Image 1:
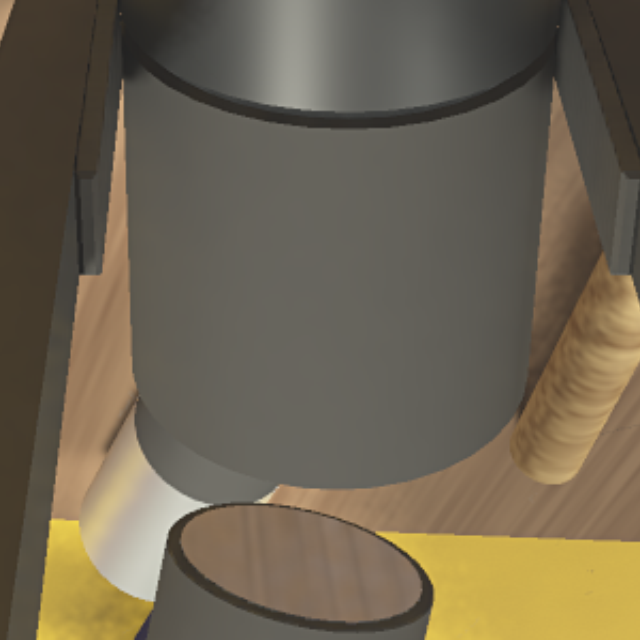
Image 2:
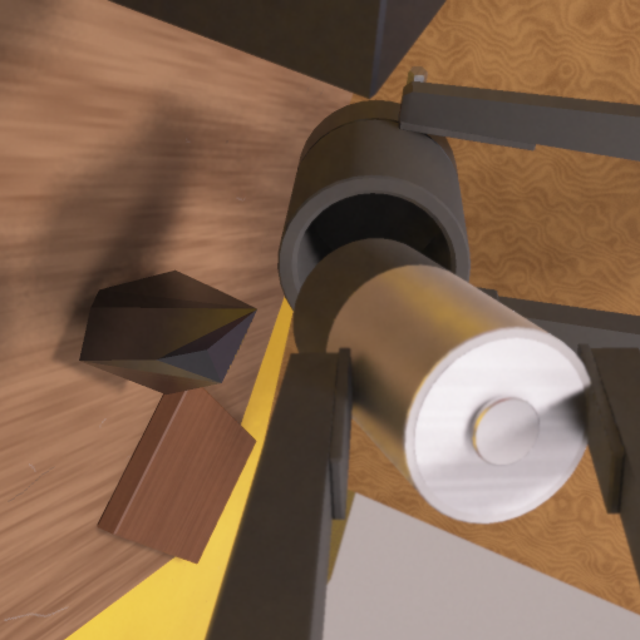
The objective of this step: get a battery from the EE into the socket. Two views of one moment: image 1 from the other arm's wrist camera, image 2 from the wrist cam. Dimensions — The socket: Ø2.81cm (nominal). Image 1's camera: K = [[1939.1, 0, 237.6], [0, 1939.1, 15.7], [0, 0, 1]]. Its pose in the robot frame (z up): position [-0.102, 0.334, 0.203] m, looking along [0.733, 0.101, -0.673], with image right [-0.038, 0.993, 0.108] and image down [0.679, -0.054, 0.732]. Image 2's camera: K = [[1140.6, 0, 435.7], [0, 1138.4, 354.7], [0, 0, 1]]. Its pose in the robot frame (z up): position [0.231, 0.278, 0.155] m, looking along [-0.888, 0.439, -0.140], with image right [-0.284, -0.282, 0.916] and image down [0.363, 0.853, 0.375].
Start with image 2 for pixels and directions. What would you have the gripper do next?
Tilt the battery's back end 20° left and 10° away from the camera, pivoting on its leading end. Move the battery 2.1 mm away from the camera. Then slide it straight in.
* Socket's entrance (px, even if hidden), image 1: (328, 357)
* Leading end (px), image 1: (301, 560)
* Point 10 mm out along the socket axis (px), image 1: (326, 445)
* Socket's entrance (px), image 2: (374, 268)
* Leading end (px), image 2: (370, 316)
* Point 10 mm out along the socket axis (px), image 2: (373, 291)
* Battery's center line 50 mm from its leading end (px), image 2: (503, 428)
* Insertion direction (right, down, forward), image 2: [-0.03, -0.47, 0.88]
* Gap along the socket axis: 24.6 mm
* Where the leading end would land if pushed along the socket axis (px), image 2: (372, 257)
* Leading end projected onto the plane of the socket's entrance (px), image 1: (305, 353)
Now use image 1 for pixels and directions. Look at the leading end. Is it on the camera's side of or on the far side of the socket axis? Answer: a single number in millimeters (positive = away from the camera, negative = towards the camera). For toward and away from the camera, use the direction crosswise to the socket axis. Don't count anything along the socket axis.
0.5
